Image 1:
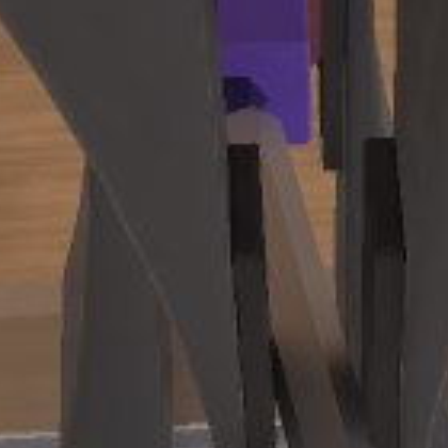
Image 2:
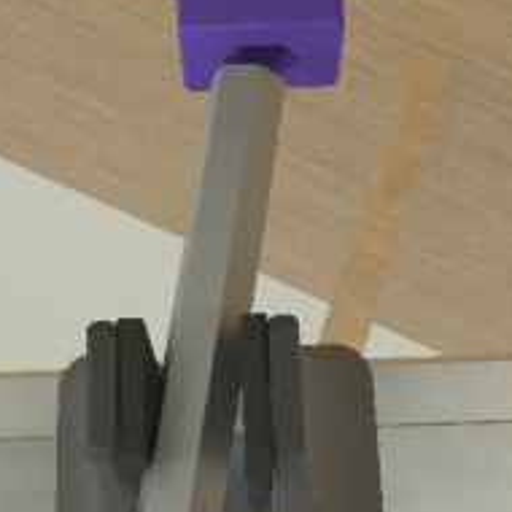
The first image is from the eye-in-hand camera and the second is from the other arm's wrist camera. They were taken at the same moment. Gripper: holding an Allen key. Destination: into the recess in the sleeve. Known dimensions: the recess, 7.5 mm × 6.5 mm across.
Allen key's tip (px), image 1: [242, 128]
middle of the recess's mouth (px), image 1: [228, 101]
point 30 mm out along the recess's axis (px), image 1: [238, 378]
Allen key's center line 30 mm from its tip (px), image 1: [319, 401]
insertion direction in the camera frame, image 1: [-0.05, -0.87, 0.49]
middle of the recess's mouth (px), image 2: [261, 60]
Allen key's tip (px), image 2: [250, 75]
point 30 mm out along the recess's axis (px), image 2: [276, 383]
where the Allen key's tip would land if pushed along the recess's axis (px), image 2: [249, 54]
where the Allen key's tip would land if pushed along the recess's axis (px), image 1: [242, 110]

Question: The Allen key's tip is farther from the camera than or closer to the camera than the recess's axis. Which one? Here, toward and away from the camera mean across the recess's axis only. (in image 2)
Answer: closer

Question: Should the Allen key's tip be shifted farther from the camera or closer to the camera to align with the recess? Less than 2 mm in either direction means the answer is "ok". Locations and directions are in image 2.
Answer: ok

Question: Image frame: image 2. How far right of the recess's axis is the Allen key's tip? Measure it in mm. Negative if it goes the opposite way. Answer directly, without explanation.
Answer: -1

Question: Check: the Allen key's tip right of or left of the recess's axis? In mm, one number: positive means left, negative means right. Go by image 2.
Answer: 1

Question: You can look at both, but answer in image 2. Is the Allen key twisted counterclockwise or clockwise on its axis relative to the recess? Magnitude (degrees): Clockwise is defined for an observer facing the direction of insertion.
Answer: counterclockwise, 14°

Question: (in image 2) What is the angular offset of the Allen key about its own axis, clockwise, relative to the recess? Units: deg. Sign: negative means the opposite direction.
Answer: -14
